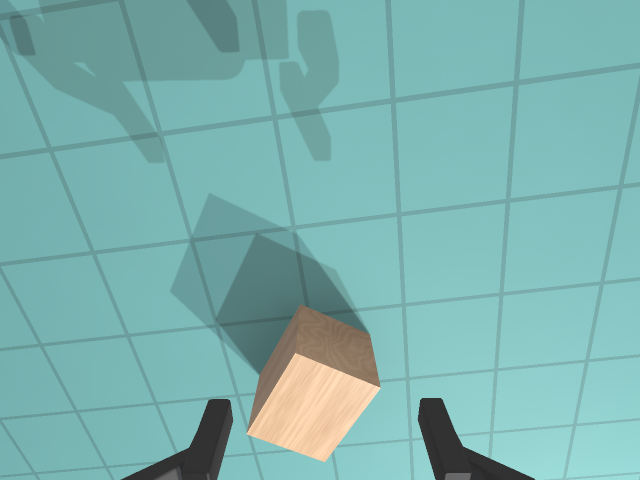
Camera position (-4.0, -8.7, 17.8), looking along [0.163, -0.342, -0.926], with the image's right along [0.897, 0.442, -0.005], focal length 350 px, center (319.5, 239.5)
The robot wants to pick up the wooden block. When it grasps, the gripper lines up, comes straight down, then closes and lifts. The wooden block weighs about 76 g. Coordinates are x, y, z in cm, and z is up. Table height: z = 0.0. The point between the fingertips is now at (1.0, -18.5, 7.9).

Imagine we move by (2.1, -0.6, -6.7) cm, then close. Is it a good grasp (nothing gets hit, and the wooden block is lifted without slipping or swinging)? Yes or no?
No

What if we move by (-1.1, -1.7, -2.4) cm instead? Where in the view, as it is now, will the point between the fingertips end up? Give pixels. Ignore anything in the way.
(286, 383)

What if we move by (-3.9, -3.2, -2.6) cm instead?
(218, 381)

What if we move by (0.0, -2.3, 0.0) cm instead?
(299, 447)

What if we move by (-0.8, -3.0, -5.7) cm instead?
(287, 356)
